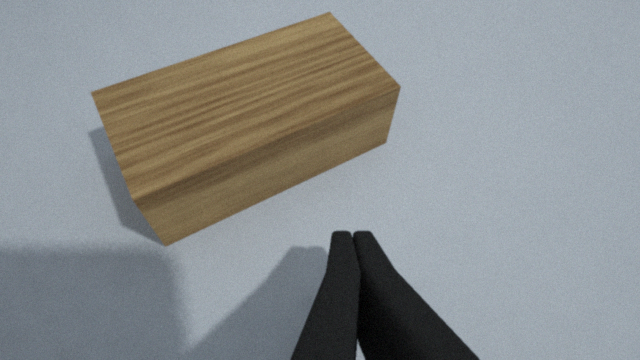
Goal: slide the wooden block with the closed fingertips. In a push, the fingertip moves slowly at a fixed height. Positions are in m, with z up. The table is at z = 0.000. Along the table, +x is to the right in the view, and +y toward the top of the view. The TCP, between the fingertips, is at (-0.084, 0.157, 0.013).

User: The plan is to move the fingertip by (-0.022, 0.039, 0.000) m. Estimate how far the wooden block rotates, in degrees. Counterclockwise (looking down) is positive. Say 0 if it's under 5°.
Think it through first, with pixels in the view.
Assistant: The push goes from (350, 267) to (263, 132).
In the view, it goes mostly up.
The center of mass is at (253, 120).
The push's line passes through the center of mass.
Pushing up, through the center of mass, slides it with almost no turn.
Answer: 0
